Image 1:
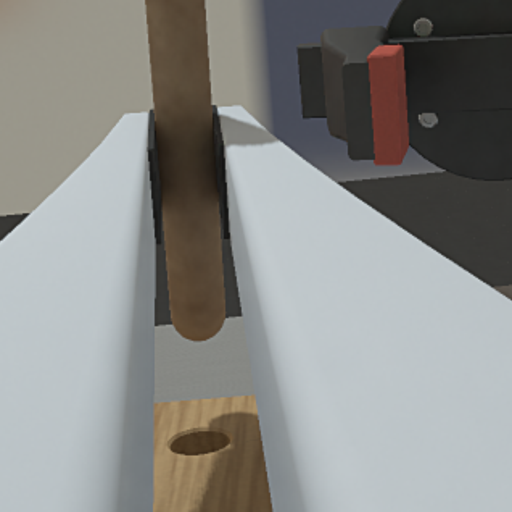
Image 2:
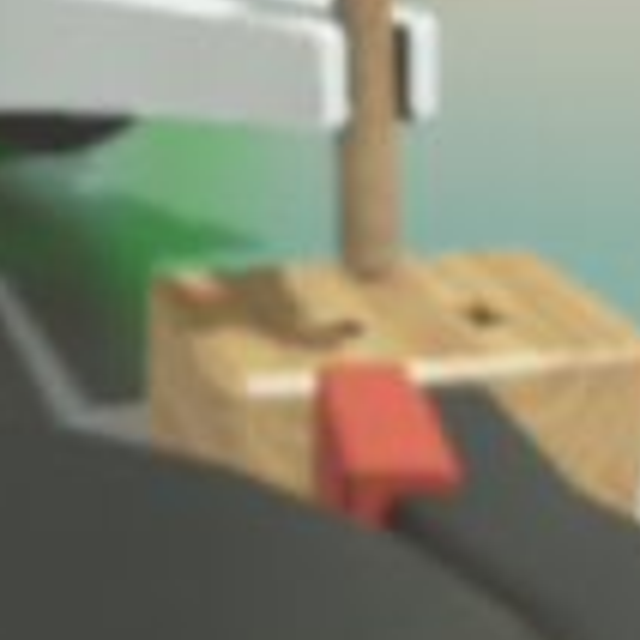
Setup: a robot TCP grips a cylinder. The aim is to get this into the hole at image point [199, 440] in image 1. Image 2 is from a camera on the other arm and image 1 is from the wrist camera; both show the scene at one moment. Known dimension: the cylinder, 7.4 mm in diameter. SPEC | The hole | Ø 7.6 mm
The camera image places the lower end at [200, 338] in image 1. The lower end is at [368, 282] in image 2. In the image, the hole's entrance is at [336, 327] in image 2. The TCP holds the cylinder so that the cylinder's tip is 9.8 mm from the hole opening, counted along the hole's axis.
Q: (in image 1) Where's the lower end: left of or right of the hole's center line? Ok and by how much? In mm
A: 1.3 mm right

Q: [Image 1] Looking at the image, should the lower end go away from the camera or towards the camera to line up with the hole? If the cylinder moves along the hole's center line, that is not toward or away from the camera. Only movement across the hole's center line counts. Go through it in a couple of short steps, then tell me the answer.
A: Image 1: lower end at [200, 338], hole at [199, 440]
Image 2: lower end at [368, 282], hole at [336, 327]
Let g be the gap along the axis, d the offset away from image 1's camera, and s the offset to the right in image 1
s ≈ 1.3 mm
In image 1 it looks 13.3 mm out along the axis: 0.92 g + 0.4 d = 13.3
In image 2 it looks 5.5 mm out along the axis: 0.93 g - 0.32 d - 0.16 s = 5.5
Solving: g = 9.8 mm, d = 10.7 mm
Answer: towards

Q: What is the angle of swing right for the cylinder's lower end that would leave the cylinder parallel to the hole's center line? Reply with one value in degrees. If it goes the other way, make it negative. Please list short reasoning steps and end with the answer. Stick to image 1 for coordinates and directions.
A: Lower end at [200, 338]
30 mm back along its center line: [184, 123]
If it were straight, that would be at [180, 118]
The difference has a component of 3.3 px right
At about 7.78 px/mm, that's 3.3 / 7.78 = 0.4 mm
Its rear end leans asin(0.4 / 30) = 1° that way, so its lower end points left
Answer: 1

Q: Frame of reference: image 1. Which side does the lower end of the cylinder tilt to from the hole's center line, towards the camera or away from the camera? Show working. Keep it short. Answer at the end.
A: If it were straight, the cylinder would be seen about 71° from end-on
It's seen about 64° from end-on
Its rear end leans 71 - 64 = 7° towards the camera, so its lower end points away from the camera
Answer: away
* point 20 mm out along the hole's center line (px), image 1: [185, 288]
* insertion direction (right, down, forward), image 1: [0.07, 0.99, 0.15]
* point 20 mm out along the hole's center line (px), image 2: [342, 176]
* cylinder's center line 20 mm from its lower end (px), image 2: [364, 117]
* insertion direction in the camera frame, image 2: [-0.01, 0.95, 0.32]
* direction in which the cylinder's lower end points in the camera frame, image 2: [0.05, 0.98, 0.20]
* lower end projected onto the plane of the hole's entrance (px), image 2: [364, 358]
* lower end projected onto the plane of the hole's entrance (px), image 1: [206, 407]

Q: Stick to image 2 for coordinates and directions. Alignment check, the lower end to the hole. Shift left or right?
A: left

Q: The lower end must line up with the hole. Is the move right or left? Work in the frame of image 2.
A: left

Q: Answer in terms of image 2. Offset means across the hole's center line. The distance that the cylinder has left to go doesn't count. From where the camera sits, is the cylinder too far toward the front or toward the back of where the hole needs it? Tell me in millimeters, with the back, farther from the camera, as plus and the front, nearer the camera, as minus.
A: -10.2 mm

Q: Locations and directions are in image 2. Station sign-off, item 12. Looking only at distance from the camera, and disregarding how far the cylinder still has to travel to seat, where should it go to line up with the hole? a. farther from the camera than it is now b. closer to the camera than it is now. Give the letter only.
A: a
